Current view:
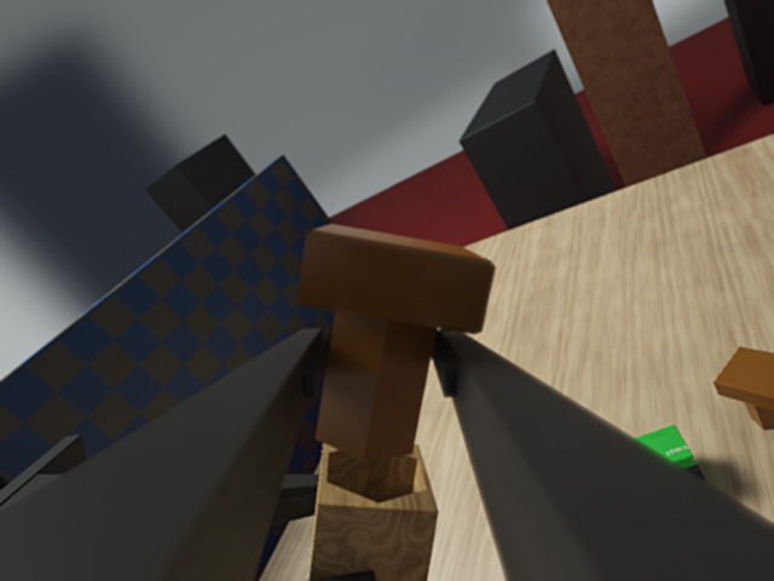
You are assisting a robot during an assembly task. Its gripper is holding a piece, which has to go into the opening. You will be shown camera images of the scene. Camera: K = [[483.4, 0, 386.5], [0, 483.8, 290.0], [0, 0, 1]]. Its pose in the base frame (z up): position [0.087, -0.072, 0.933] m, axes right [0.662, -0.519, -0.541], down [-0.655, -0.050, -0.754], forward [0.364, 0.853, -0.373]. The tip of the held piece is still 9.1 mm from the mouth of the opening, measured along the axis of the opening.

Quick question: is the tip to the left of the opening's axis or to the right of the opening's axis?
Left

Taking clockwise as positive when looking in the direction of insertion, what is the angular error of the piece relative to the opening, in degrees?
4°

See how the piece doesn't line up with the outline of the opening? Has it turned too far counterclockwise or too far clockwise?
clockwise

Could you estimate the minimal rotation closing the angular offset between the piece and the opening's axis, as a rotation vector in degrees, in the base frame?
[-1, -2, 0]

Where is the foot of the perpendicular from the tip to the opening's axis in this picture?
x=379, y=434

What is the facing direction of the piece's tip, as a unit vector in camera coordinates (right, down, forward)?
[-0.17, 0.97, 0.16]

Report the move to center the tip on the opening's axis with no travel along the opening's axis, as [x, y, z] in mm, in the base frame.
[2.2, -1.6, -2.3]

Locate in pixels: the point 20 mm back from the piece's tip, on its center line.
x=379, y=353

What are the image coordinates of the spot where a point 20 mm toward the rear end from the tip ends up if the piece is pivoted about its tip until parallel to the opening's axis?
x=375, y=353

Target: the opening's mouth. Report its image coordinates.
x=375, y=470

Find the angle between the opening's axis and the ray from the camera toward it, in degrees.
60

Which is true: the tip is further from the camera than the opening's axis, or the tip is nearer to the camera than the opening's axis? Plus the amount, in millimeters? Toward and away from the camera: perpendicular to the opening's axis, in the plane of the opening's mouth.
0.4 mm nearer

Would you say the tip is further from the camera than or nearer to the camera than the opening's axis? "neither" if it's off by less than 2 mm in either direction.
neither

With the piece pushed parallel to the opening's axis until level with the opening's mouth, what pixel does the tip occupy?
x=360, y=468

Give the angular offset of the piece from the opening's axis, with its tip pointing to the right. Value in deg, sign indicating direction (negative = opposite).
-2

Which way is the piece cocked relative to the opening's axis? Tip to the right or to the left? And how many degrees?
2° left

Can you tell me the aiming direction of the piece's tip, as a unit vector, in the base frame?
[-0.69, 0.18, -0.70]

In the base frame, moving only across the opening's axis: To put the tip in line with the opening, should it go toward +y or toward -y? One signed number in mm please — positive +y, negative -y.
-1.6
